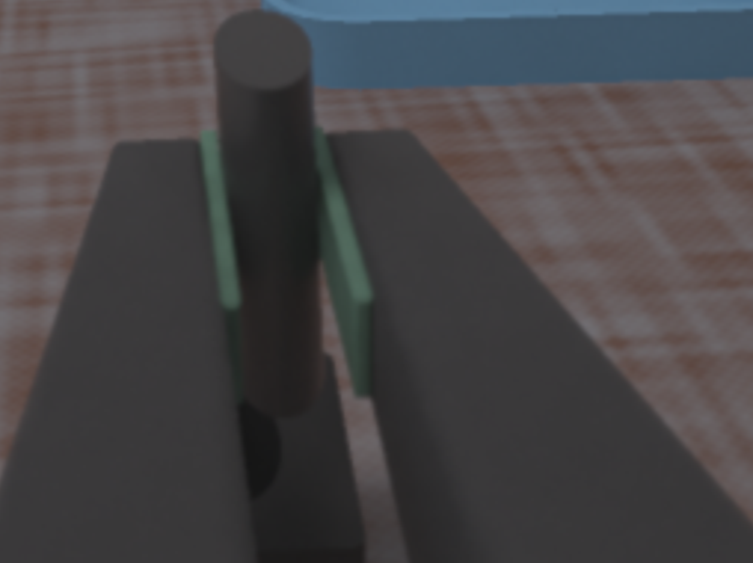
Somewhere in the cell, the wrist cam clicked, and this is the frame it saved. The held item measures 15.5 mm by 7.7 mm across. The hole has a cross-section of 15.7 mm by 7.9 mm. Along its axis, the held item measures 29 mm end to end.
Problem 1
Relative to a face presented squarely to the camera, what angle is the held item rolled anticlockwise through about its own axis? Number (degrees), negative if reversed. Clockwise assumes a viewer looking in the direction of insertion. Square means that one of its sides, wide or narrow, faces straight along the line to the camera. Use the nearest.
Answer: 4

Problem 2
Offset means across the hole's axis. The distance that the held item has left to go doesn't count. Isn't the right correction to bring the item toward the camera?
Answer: No

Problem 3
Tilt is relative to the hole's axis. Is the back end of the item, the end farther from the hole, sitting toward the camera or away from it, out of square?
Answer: Toward the camera

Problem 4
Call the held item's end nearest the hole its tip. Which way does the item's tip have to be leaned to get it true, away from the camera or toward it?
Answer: Toward
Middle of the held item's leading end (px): (277, 360)
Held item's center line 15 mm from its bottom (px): (269, 201)
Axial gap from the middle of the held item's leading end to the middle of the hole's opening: 9 mm
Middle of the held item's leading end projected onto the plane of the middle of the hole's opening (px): (280, 448)
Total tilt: 2°
